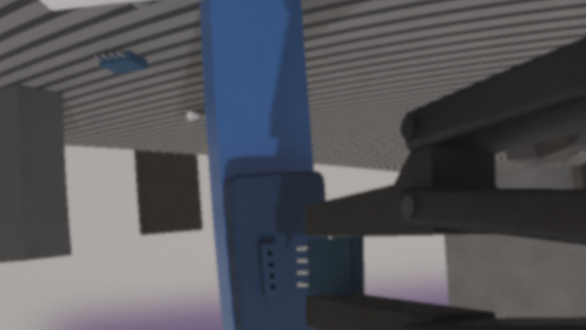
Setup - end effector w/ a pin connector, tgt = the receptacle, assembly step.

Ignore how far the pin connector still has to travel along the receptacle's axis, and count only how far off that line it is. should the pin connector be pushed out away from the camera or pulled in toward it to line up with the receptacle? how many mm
pulled in toward the camera, 4.2 mm

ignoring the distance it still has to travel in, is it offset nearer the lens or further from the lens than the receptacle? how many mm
further from the lens, 4.2 mm

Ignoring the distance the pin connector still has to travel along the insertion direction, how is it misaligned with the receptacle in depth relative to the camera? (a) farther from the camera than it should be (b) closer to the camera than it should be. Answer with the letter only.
a

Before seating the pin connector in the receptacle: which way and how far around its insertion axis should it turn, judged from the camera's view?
counterclockwise 5°

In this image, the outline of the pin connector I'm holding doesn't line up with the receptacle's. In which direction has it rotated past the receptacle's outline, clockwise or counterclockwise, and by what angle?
Clockwise, 5°.

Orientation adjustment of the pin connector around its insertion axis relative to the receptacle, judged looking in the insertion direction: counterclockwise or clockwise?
counterclockwise

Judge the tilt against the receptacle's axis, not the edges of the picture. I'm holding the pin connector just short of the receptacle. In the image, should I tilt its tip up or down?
Up

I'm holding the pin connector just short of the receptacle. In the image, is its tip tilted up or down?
Down

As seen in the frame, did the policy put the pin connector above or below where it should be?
Above

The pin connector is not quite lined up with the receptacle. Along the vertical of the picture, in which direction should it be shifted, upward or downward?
Downward

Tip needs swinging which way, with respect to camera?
Away from the camera.

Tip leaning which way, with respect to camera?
Toward the camera.

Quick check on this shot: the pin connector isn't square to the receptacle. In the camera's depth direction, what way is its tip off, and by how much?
Toward the camera, 12°
